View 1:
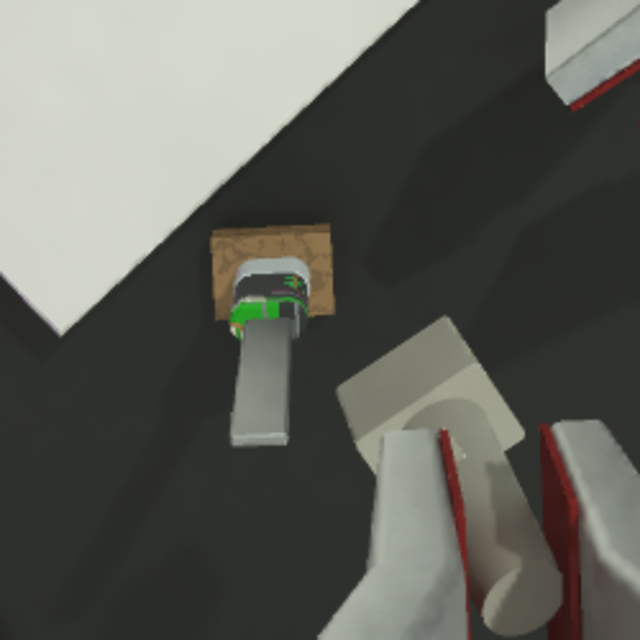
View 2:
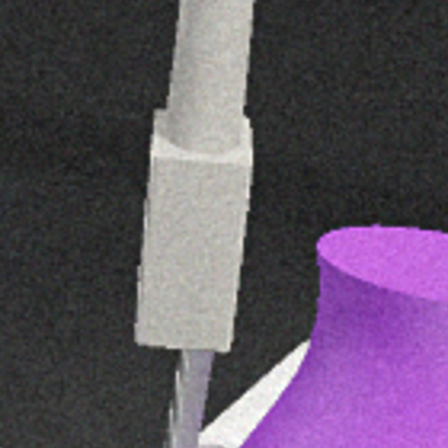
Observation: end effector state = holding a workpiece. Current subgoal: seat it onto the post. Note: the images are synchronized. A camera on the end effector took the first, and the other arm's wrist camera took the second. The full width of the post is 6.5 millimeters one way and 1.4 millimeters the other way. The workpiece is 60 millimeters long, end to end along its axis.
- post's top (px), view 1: (258, 440)
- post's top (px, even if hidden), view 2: (205, 300)
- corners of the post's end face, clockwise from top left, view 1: (228, 436), (287, 433), (288, 445), (229, 448)
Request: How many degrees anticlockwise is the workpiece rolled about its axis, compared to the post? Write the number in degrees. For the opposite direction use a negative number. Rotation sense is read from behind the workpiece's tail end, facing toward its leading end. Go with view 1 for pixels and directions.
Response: 30
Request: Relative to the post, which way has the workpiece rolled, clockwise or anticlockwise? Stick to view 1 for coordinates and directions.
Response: anticlockwise
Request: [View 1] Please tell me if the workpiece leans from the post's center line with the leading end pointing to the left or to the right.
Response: left
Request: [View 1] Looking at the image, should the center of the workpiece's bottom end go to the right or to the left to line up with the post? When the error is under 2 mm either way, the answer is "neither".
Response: left
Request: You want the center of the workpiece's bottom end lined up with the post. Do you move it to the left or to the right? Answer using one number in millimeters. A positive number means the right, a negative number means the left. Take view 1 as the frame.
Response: -17
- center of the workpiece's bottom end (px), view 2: (182, 320)
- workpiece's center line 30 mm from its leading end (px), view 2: (214, 22)
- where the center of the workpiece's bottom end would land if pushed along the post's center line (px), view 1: (411, 376)
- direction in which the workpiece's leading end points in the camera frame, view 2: [-0.06, 0.89, 0.46]
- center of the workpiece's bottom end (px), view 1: (413, 385)
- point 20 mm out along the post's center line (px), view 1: (252, 502)
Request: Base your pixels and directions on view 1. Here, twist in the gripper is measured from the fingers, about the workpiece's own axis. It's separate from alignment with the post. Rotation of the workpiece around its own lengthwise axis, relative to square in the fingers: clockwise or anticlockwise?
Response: anticlockwise
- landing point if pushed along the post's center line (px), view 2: (176, 353)
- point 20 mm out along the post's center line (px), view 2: (235, 120)
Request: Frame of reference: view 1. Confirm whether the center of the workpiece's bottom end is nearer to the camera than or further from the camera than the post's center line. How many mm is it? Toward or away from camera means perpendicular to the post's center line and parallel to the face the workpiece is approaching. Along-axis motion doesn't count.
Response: nearer, 7 mm
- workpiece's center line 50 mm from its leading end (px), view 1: (499, 552)
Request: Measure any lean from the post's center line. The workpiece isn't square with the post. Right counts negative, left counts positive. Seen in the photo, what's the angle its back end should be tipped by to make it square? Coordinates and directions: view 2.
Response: -3°
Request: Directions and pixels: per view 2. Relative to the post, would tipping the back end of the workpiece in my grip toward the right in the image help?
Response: Yes
